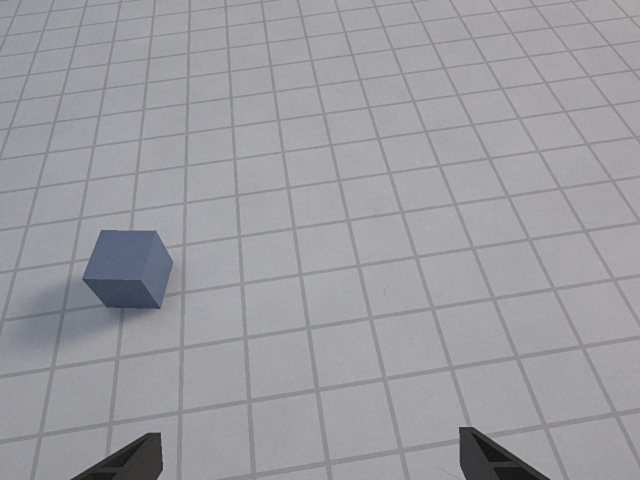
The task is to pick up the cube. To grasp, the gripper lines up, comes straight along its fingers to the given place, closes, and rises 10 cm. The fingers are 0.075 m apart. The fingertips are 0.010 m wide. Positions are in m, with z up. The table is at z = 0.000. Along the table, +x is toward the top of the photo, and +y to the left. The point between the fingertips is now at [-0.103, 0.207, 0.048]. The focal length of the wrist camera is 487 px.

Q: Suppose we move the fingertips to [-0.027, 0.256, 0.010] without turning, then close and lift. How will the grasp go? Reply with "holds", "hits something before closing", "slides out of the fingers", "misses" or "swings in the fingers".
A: hits something before closing

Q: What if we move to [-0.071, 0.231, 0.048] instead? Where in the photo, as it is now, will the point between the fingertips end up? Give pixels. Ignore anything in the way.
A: [228, 332]

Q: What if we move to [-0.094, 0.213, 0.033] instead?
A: [292, 424]

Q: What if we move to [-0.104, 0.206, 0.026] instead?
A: [318, 469]

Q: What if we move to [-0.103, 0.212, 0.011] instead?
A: [300, 476]

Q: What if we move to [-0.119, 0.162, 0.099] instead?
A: [590, 476]
